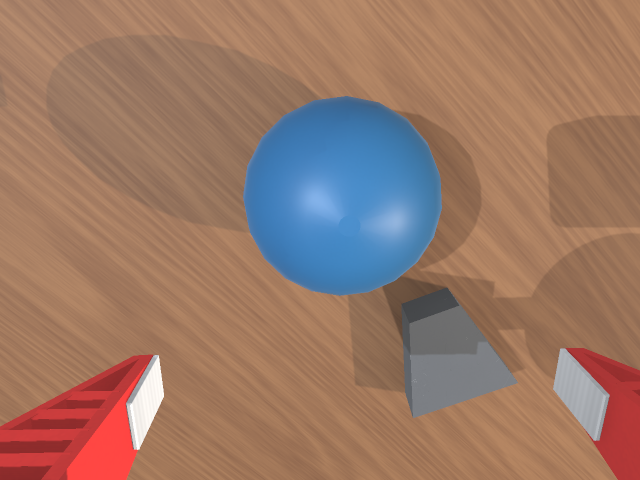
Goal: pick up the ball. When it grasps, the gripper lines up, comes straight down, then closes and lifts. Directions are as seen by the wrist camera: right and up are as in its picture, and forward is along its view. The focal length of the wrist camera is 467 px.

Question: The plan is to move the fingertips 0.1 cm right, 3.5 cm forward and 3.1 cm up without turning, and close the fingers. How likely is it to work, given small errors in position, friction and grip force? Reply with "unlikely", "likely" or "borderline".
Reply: unlikely

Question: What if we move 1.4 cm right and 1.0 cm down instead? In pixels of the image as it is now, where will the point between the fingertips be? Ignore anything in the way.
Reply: (427, 417)

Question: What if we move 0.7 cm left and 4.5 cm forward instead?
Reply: (325, 331)

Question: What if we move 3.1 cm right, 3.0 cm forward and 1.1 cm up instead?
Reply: (461, 301)

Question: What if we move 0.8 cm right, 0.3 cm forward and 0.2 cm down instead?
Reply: (393, 379)

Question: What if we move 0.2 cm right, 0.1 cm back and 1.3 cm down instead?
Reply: (370, 435)
